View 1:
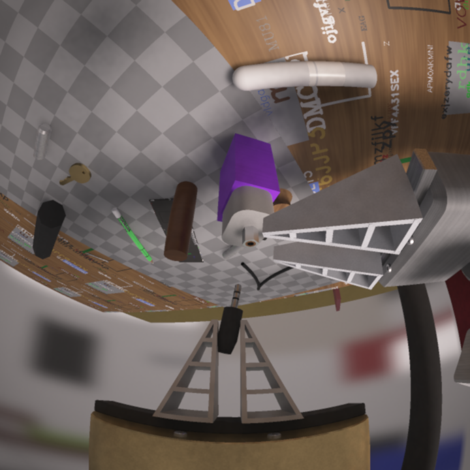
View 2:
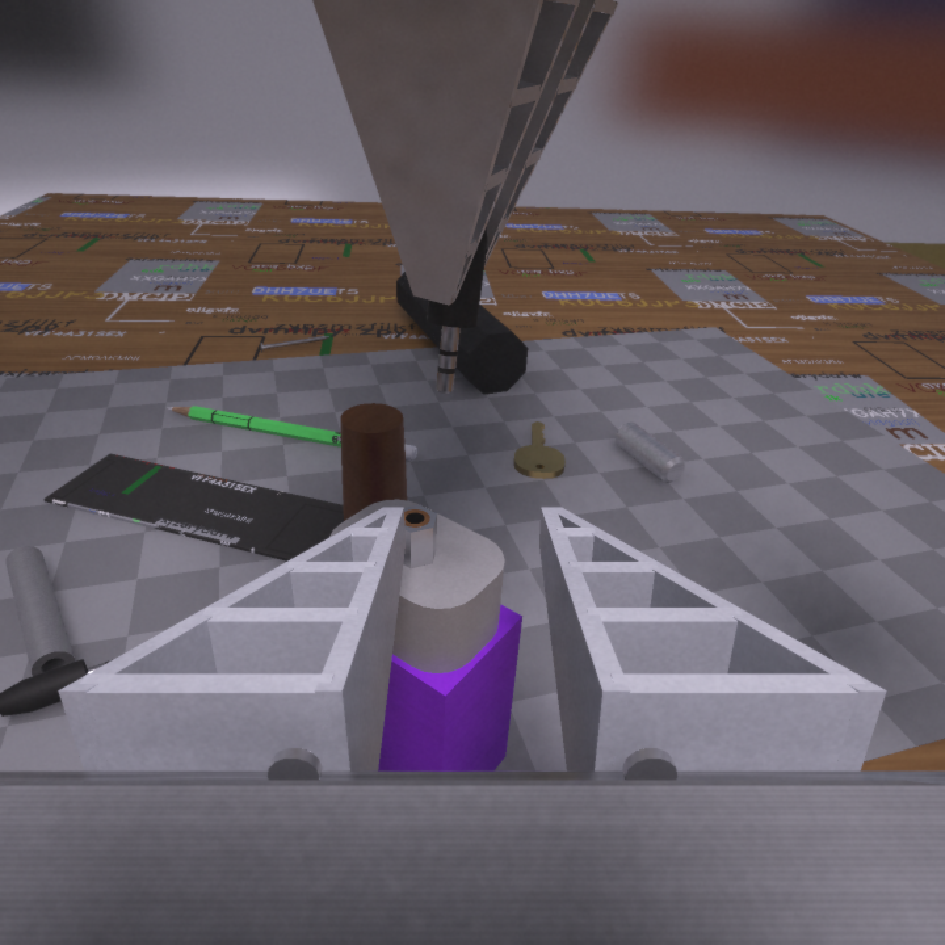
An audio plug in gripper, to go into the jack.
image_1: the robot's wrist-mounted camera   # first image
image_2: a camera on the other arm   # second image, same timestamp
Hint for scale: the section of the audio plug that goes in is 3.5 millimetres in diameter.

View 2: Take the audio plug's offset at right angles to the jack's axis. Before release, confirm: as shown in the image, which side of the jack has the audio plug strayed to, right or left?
Right
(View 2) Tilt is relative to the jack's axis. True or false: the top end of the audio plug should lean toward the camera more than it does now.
True
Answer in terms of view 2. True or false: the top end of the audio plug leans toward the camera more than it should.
False
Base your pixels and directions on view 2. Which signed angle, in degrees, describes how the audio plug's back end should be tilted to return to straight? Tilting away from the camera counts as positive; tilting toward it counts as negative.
-10°
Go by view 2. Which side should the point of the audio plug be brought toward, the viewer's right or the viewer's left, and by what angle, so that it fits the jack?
The viewer's right, 5°
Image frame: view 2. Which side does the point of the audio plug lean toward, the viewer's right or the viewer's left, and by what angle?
The viewer's left, 5°
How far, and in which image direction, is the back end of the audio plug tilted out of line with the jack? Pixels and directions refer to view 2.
5° to the right
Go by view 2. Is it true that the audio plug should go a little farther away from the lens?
No
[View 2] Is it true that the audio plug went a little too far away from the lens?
Yes
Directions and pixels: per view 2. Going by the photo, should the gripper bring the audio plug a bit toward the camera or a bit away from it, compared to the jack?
A bit toward the camera, 5.8 mm.
